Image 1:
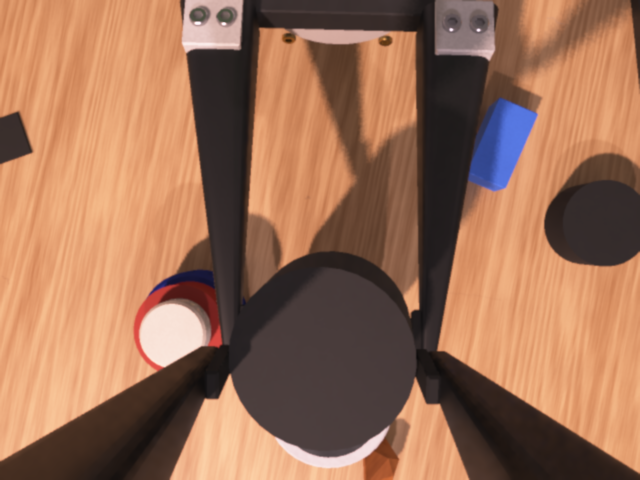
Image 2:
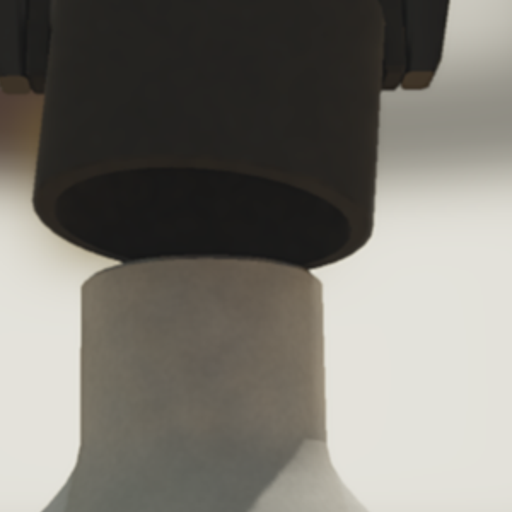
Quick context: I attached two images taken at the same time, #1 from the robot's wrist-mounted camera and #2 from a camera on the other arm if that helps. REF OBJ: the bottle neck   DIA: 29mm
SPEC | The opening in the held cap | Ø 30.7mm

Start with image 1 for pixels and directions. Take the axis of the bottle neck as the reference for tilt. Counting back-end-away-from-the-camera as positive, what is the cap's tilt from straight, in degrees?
3 degrees
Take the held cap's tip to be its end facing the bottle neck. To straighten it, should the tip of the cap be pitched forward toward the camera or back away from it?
The tip should be pitched back away from the camera.
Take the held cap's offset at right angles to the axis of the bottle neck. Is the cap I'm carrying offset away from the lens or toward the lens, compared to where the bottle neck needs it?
It's offset toward the lens.
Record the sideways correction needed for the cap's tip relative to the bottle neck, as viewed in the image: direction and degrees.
Left, 5°
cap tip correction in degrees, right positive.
-5
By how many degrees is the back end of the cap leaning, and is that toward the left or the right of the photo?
5°, toward the left.
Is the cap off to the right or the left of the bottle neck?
It's off to the right.
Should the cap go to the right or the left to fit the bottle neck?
It should go to the left.
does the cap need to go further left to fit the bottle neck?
yes
